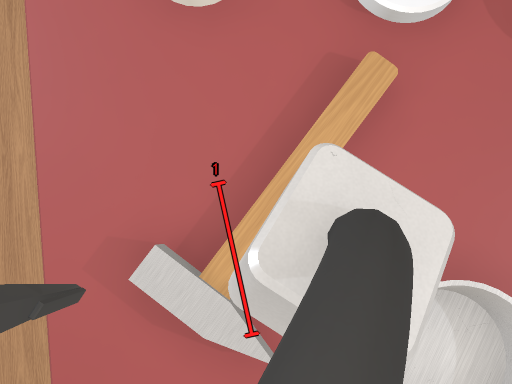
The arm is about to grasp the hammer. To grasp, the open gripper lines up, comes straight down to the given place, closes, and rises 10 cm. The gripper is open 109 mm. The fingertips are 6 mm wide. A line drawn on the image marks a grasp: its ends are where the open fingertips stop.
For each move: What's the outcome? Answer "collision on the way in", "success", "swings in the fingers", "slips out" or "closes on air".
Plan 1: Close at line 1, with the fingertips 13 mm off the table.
collision on the way in
